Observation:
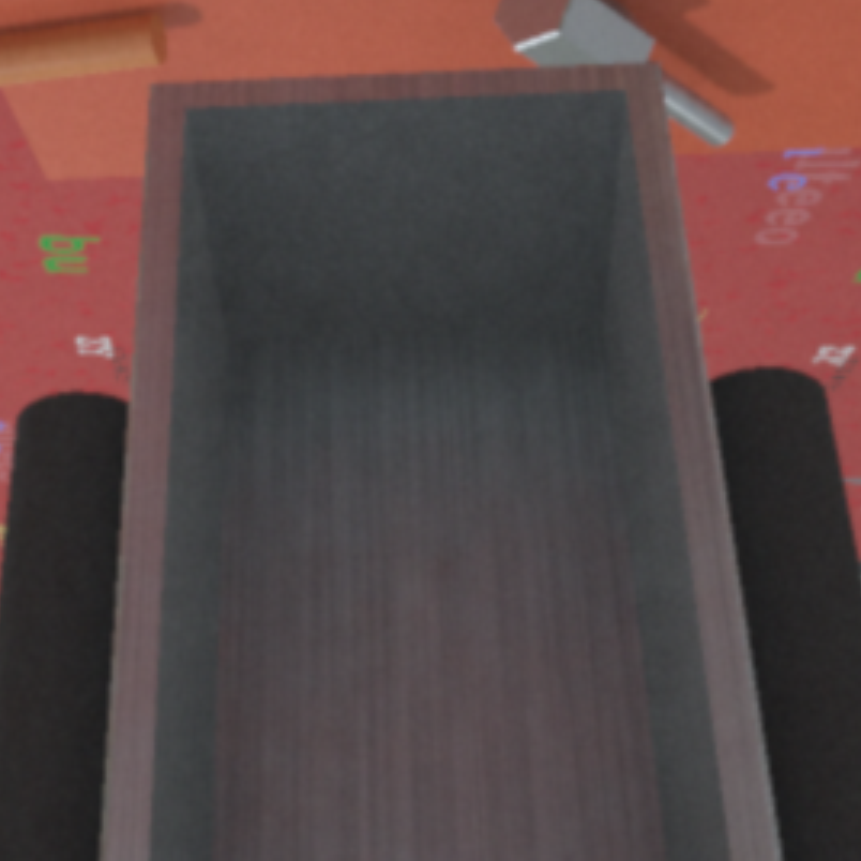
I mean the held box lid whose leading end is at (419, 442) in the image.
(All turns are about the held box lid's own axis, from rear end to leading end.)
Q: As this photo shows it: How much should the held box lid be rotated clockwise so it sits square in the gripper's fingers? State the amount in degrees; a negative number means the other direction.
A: 0

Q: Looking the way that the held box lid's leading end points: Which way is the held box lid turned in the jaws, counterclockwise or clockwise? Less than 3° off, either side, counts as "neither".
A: neither

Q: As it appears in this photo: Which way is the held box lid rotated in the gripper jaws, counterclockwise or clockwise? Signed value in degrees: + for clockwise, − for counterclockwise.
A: 0
